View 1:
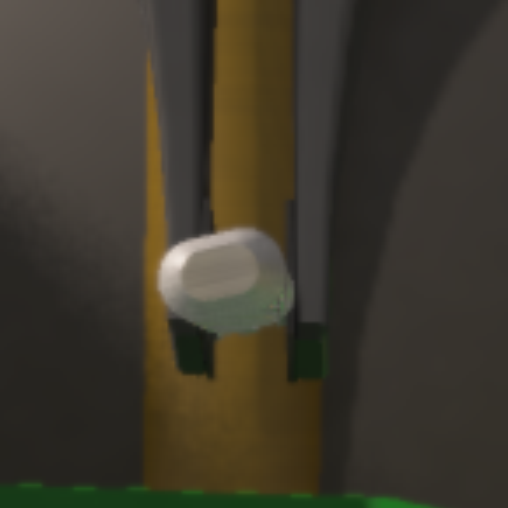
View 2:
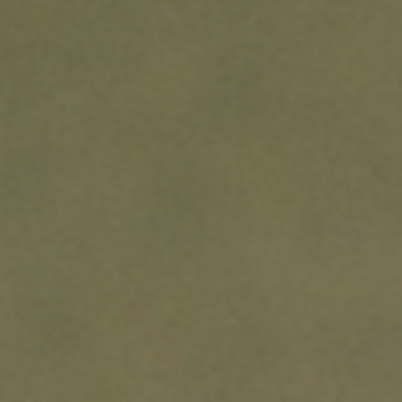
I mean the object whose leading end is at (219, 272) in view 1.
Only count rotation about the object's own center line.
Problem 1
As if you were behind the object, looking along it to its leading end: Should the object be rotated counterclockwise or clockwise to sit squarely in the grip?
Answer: counterclockwise
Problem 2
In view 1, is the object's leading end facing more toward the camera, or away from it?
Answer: toward
